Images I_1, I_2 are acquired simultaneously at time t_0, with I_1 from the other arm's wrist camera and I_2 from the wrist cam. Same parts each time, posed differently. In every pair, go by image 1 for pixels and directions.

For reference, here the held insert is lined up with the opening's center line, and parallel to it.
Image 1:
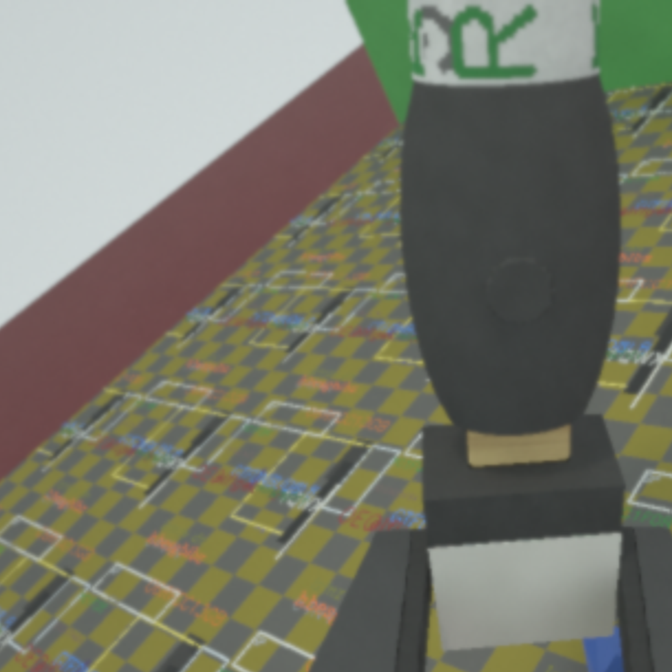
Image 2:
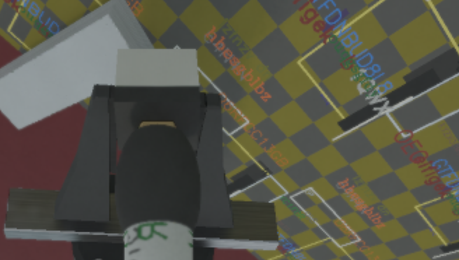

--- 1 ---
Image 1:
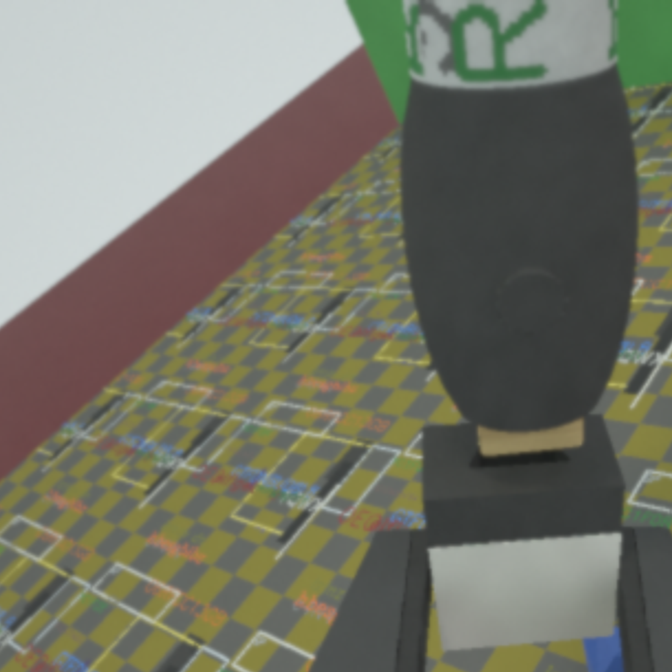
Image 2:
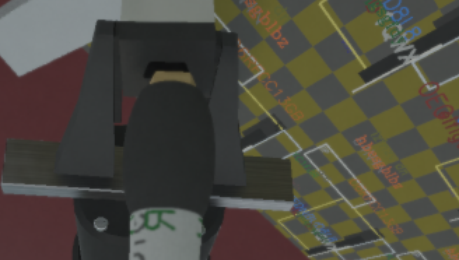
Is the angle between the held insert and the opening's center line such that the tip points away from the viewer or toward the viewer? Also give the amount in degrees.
Away, 9°
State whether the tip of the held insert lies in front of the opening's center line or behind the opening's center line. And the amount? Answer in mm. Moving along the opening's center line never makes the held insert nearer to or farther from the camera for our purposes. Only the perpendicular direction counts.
0 mm
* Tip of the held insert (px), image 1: [530, 438]
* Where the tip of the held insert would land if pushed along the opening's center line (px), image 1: [530, 455]
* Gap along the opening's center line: 2 mm

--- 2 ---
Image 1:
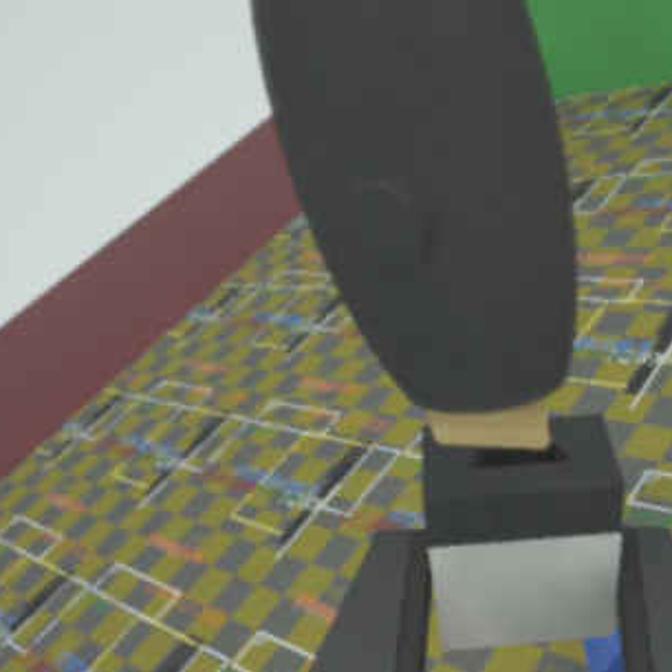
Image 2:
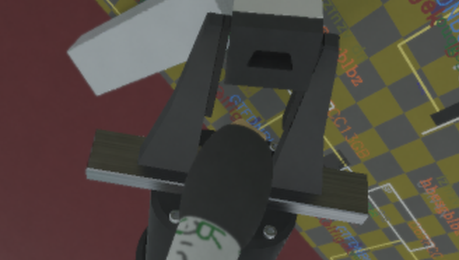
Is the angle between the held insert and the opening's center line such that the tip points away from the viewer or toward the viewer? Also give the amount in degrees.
Away, 1°
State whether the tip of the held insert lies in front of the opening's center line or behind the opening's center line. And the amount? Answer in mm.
In front, 12 mm
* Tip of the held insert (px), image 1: [498, 433]
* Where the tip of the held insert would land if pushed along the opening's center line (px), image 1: [502, 526]
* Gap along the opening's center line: 11 mm

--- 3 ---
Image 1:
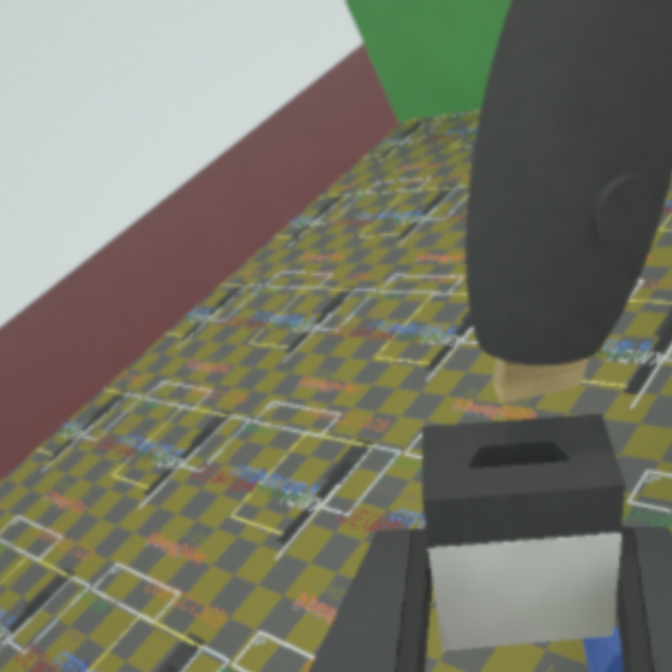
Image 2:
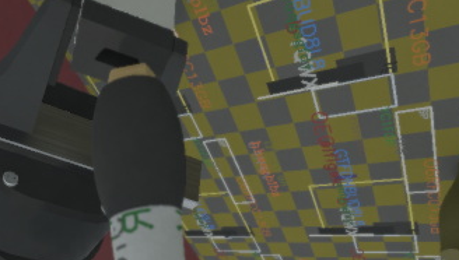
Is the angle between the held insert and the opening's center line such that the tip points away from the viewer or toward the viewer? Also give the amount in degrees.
Away, 2°
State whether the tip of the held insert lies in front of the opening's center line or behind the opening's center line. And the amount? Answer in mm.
Behind, 4 mm
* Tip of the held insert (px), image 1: [532, 385]
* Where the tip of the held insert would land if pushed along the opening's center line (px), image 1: [533, 436]
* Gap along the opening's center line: 7 mm

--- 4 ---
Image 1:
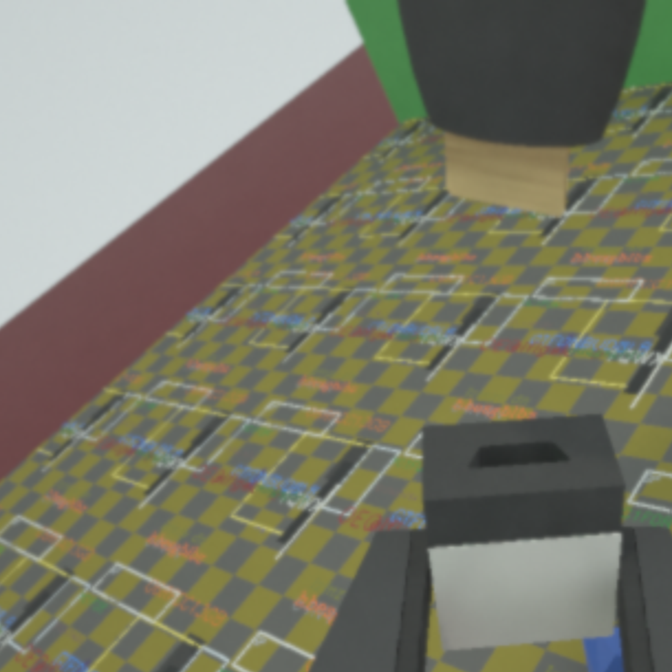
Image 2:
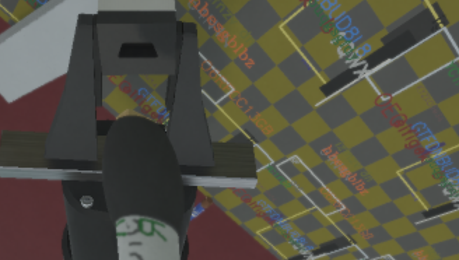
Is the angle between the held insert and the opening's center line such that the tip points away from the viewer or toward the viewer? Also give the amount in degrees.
Away, 1°
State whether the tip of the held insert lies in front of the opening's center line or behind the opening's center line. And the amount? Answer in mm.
In front, 2 mm
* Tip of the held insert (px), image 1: [512, 199]
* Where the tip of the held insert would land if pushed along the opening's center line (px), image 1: [520, 464]
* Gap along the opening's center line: 28 mm
